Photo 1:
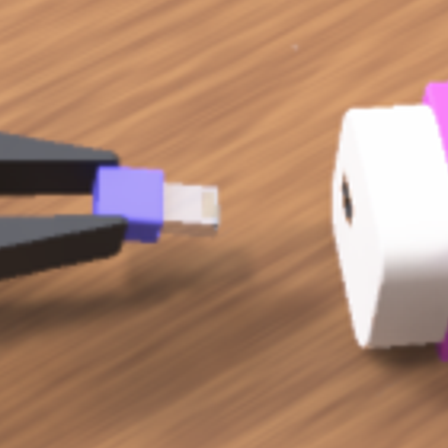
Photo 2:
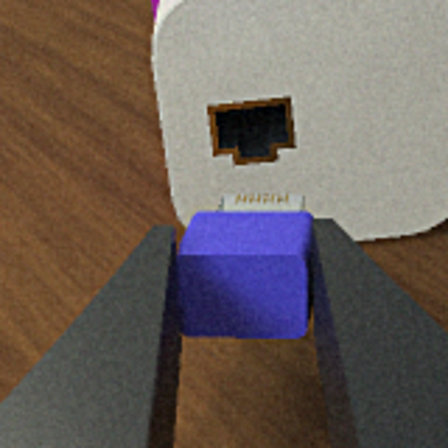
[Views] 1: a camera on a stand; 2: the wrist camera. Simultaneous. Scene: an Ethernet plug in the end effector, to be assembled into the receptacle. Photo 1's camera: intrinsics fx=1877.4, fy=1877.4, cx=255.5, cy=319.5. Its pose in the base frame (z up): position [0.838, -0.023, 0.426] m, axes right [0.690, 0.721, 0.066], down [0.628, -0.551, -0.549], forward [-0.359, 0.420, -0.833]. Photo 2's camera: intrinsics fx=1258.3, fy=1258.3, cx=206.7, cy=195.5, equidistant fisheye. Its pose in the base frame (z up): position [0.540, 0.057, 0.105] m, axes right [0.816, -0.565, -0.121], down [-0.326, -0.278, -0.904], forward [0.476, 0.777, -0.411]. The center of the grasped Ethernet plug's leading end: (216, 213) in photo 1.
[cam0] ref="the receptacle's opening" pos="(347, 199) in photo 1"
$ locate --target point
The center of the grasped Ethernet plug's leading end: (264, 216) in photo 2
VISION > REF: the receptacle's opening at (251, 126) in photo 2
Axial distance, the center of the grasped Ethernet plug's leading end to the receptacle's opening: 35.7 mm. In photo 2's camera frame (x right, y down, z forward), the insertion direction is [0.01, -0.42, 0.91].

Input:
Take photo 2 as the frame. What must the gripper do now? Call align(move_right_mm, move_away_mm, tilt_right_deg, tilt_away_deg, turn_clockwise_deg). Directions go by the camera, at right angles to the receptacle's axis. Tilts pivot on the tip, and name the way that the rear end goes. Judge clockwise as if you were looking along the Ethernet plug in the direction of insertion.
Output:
align(-1.0, -0.1, 6, 8, -4)
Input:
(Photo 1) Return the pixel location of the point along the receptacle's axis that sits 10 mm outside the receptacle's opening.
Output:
(310, 201)
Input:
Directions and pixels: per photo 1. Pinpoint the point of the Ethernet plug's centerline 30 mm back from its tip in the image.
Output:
(103, 202)
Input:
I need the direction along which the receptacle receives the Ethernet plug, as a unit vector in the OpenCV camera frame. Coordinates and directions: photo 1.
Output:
[0.99, -0.09, 0.14]
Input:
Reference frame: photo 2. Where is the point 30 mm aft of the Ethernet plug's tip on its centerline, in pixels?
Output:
(242, 290)
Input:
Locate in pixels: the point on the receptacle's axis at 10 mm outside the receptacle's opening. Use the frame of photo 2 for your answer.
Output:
(253, 148)
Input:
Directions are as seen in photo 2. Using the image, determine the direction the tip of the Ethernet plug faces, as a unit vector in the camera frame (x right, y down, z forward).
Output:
[0.13, -0.29, 0.95]
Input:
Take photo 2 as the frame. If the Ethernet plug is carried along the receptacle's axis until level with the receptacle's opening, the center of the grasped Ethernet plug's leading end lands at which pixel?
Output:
(257, 126)
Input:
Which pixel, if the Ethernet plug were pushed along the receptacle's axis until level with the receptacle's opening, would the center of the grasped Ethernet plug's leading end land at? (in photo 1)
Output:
(347, 202)
